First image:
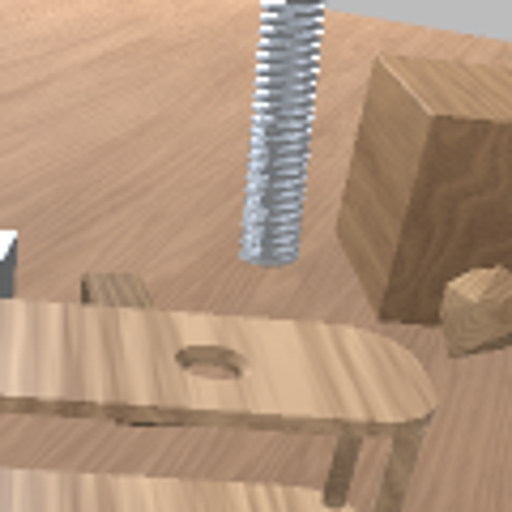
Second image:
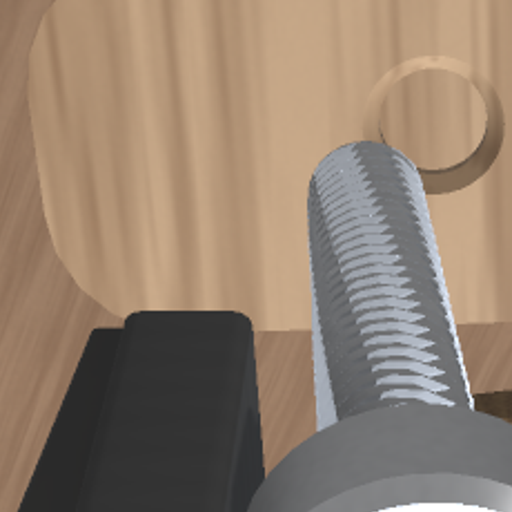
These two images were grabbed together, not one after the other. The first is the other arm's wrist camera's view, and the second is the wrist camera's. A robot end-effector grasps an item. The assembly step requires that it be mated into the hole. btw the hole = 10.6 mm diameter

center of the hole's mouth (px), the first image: (213, 362)
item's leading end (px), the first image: (268, 257)
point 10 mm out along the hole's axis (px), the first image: (223, 308)
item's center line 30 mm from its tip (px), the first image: (288, 60)
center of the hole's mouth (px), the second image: (433, 126)
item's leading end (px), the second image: (364, 193)
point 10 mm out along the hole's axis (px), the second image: (434, 156)
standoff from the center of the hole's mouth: 19.3 mm
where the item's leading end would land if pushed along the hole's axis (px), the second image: (371, 131)
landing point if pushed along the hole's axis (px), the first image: (247, 364)
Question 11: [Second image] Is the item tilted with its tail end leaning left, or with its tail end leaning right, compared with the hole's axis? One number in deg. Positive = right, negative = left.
5.0
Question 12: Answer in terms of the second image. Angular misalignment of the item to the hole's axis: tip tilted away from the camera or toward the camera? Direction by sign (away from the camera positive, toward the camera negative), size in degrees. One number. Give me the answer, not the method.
-3.5
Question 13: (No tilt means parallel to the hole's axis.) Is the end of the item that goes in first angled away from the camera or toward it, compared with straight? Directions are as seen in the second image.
toward
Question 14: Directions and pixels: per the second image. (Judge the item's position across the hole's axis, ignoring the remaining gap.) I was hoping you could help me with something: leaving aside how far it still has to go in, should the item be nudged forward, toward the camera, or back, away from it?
forward
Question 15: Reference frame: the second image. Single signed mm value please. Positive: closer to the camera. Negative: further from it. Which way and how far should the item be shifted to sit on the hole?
0.8
